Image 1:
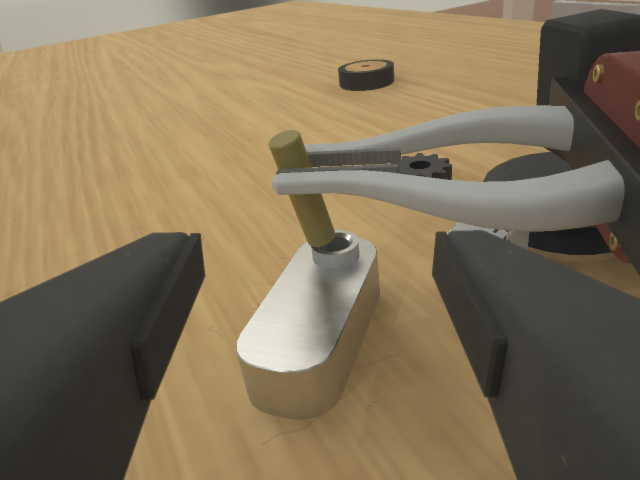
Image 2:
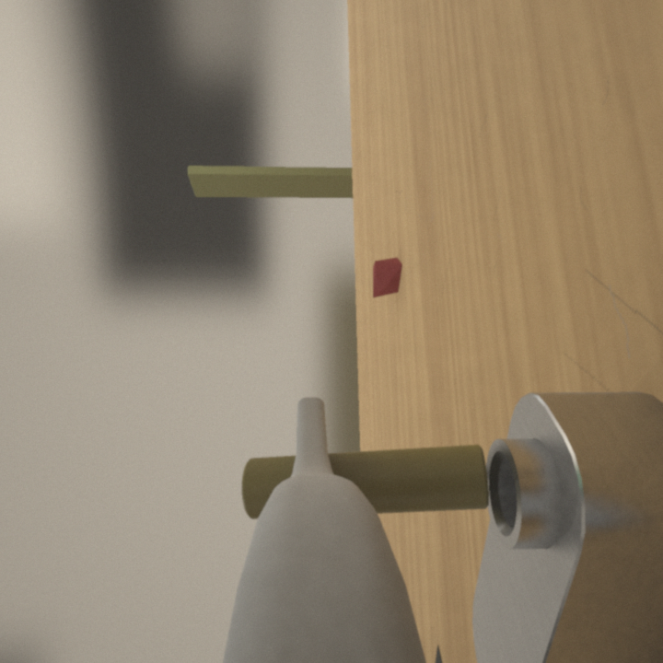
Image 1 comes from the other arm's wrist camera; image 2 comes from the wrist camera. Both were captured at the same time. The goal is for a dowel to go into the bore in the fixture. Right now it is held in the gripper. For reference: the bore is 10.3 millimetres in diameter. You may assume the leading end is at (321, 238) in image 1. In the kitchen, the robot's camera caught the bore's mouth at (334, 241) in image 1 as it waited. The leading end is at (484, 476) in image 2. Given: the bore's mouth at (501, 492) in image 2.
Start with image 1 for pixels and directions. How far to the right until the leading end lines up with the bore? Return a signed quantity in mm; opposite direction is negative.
4.2
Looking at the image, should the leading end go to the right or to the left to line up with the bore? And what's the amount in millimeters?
4.2 mm right
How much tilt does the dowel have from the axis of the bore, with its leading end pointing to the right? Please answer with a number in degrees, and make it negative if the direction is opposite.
10
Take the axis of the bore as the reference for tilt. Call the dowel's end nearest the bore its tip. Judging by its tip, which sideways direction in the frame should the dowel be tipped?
Left
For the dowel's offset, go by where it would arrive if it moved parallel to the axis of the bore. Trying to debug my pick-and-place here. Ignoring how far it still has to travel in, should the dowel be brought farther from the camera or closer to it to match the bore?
Closer
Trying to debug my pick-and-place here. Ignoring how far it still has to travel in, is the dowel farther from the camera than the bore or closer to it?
Farther
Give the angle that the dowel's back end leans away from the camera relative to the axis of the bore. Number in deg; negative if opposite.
-6
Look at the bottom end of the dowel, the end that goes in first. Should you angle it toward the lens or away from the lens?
toward
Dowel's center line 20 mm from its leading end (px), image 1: (303, 190)
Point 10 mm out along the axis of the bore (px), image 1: (331, 215)
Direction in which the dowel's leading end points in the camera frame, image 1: [0.29, 0.76, 0.59]
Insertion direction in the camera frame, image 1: [0.12, 0.85, 0.51]
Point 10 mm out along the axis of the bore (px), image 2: (437, 493)
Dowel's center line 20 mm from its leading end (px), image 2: (360, 482)
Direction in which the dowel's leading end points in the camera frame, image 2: [0.98, -0.09, -0.15]
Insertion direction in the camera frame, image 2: [1.00, 0.00, 0.04]
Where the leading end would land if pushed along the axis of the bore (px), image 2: (493, 476)
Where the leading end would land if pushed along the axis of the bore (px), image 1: (322, 241)
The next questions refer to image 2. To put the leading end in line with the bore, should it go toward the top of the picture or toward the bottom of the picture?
Down
